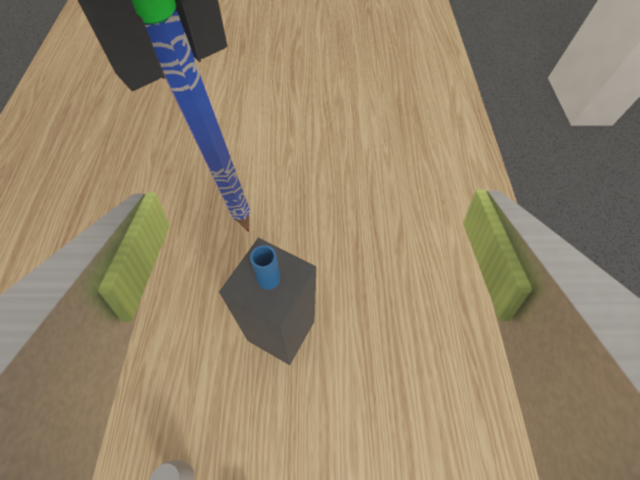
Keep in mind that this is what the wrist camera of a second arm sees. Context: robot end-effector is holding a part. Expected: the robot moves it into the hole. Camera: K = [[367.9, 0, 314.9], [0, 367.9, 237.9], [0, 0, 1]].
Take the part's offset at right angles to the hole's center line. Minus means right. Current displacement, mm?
4.3 mm
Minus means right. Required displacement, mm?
-4.3 mm
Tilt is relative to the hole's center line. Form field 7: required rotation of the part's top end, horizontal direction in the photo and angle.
Right, 3°
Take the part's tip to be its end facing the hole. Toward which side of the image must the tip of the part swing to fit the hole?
Left
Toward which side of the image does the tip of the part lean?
Right
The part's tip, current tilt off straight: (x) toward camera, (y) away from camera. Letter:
y
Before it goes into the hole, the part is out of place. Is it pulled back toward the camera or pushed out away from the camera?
Pushed out
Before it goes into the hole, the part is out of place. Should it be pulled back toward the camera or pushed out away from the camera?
Pulled back
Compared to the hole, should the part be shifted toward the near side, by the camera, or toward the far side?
Toward the near side, 14.3 mm.
